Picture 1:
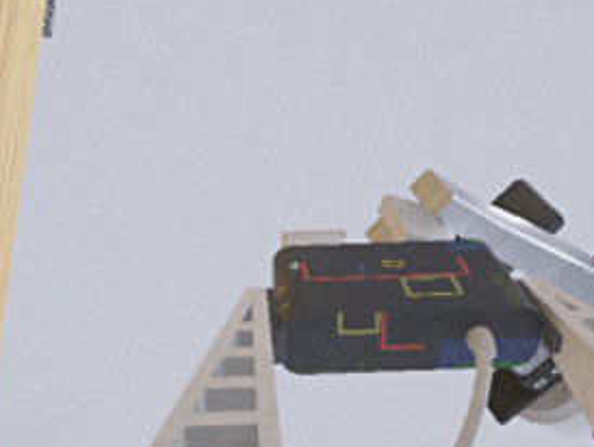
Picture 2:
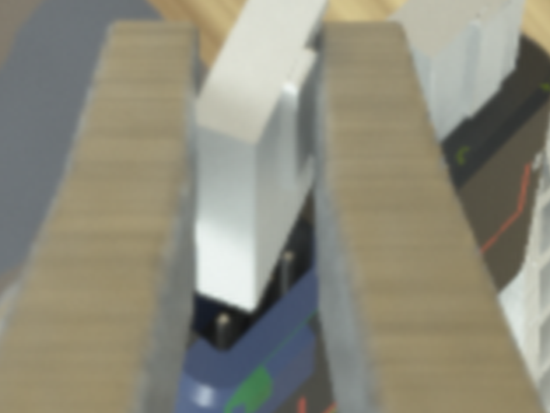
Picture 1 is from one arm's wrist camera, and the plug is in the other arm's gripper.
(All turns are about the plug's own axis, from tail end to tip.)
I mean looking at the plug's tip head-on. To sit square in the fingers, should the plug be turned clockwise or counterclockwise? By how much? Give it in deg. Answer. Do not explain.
Clockwise, 21.9°
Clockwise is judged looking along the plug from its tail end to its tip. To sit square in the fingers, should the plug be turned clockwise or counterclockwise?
Counterclockwise
